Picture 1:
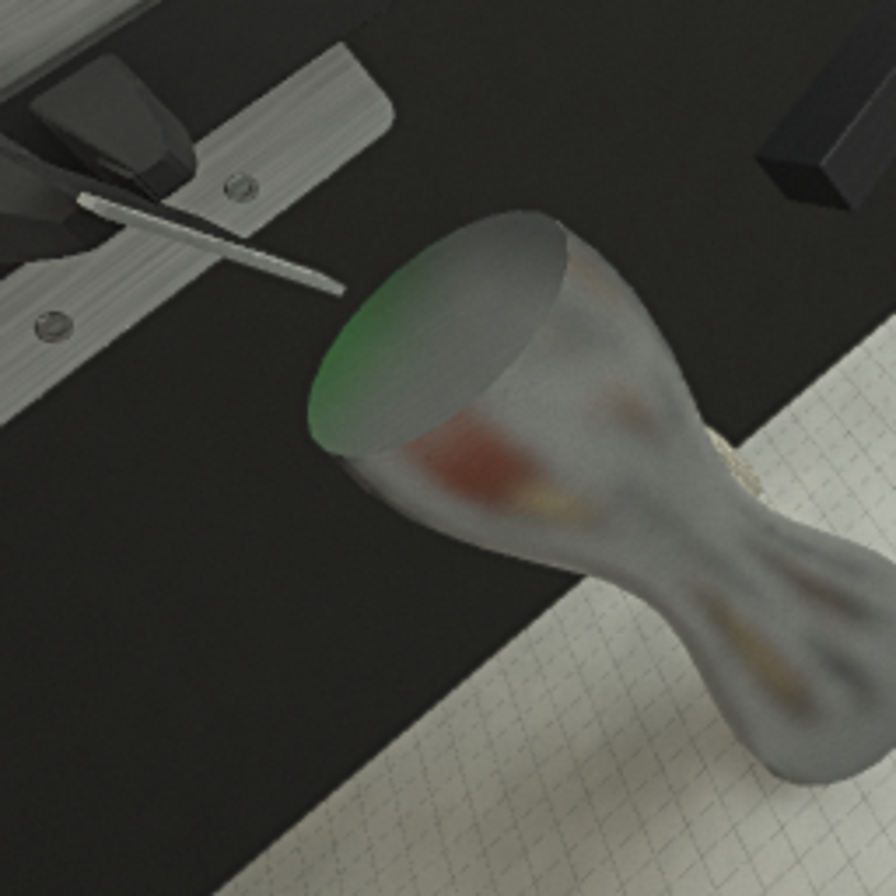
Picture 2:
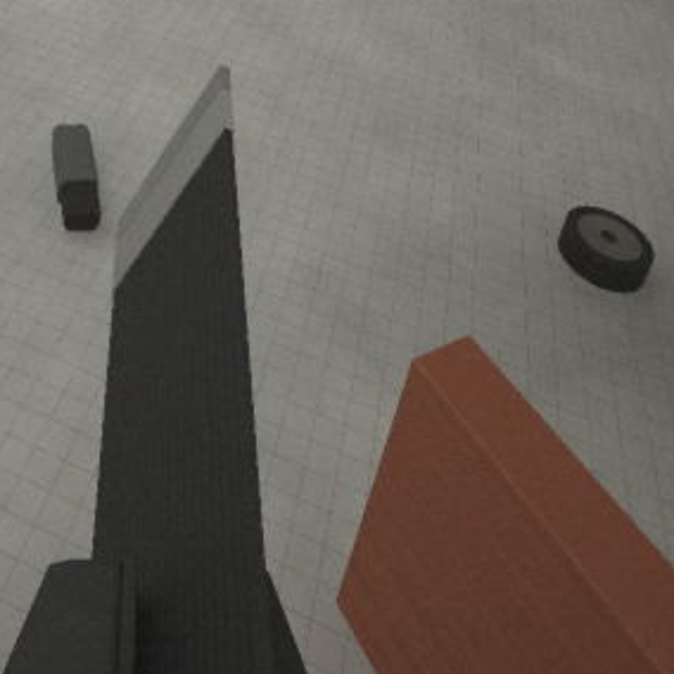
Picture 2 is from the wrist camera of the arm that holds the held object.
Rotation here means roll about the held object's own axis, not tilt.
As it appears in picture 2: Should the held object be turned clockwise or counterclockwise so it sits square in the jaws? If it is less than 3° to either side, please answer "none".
counterclockwise
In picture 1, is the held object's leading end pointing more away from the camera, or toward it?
toward
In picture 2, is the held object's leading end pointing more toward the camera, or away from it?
away
